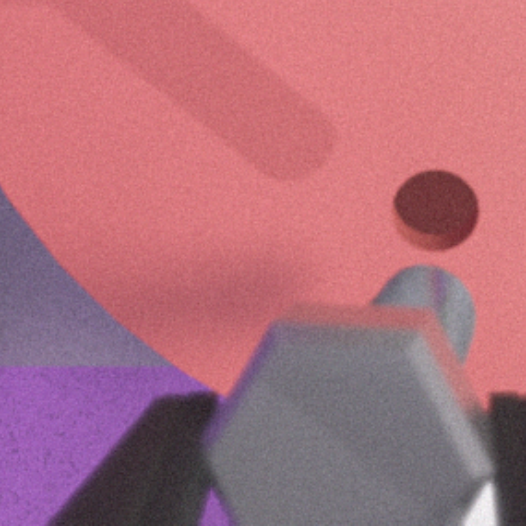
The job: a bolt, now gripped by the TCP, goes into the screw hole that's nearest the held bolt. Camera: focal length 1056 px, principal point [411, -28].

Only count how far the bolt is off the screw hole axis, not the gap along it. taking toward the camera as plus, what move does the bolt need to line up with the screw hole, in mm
+1 mm
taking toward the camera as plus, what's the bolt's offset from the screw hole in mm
-1 mm
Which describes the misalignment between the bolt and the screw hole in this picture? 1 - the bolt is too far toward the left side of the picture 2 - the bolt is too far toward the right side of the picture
1
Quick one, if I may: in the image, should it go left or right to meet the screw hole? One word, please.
right
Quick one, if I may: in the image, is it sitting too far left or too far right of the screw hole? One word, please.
left
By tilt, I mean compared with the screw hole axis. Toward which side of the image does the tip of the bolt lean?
Right
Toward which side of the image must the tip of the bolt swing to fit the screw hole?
Left
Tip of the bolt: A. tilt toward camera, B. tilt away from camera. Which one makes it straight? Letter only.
A
